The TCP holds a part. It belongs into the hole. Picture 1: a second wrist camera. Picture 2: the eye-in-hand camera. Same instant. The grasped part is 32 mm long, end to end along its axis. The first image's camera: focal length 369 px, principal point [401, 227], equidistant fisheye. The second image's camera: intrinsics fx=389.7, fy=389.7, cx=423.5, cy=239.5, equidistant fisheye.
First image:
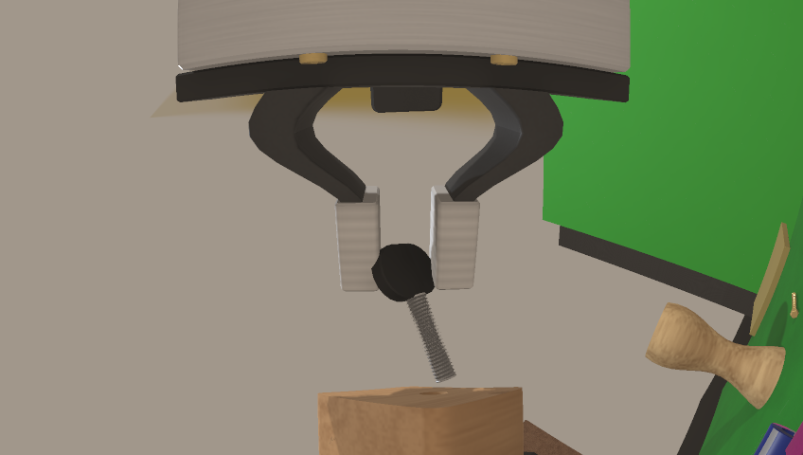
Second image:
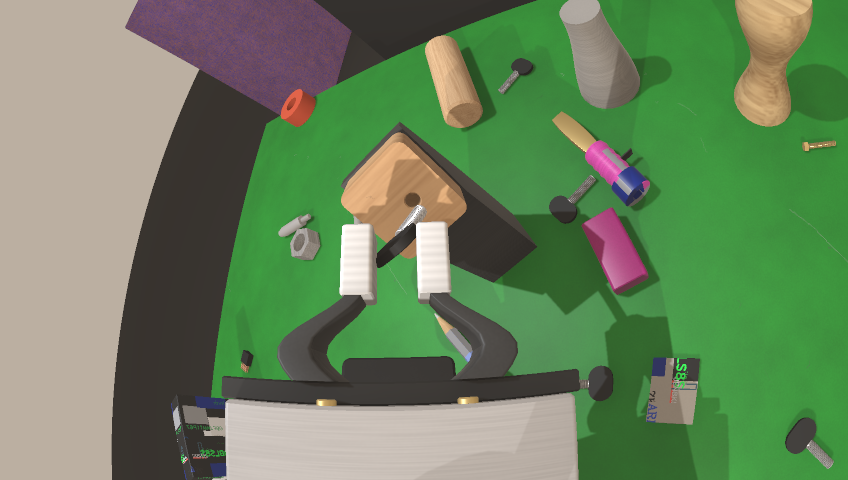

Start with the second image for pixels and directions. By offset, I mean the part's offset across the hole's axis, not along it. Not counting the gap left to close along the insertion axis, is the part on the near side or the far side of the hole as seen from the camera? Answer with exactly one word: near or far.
far
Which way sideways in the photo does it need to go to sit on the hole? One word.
left
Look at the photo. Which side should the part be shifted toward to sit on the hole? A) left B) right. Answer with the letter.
A
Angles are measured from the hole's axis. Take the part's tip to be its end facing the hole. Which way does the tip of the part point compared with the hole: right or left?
Right
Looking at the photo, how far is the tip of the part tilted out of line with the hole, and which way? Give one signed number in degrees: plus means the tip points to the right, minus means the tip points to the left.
18.6°
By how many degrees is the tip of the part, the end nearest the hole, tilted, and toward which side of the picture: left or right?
18.6° to the right
